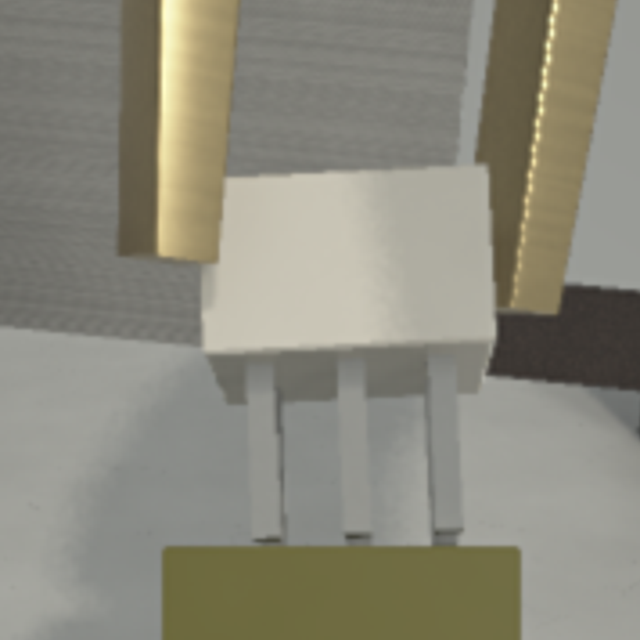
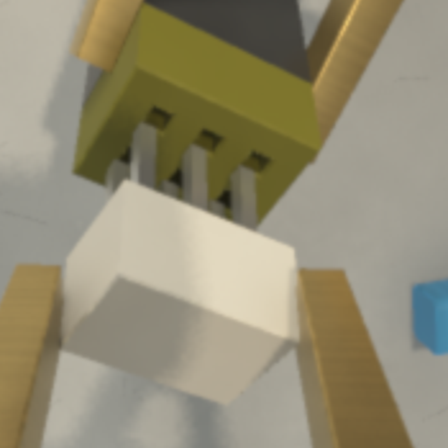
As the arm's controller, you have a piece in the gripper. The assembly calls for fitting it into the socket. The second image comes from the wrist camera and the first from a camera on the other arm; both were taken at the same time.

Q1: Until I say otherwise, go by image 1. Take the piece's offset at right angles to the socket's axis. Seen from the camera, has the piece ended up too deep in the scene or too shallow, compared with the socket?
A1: Too deep

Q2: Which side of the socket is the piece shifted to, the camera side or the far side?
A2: The far side, 1.4 mm.

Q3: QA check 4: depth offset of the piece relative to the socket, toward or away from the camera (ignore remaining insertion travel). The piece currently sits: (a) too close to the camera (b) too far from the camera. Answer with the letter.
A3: b

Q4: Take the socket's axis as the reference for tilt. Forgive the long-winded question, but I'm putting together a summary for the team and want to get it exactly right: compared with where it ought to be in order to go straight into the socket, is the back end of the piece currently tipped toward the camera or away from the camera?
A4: Away

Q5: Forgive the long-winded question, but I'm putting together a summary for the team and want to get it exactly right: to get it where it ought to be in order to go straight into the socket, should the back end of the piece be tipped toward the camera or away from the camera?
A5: Toward

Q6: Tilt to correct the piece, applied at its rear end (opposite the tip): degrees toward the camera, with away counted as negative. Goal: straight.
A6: 4°

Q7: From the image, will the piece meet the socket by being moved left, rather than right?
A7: Yes

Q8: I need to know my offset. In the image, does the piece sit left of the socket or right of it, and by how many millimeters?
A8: Right of it, 1.6 mm

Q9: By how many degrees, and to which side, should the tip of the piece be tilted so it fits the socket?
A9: 2° to the left

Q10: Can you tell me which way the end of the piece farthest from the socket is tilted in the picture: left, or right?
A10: Left
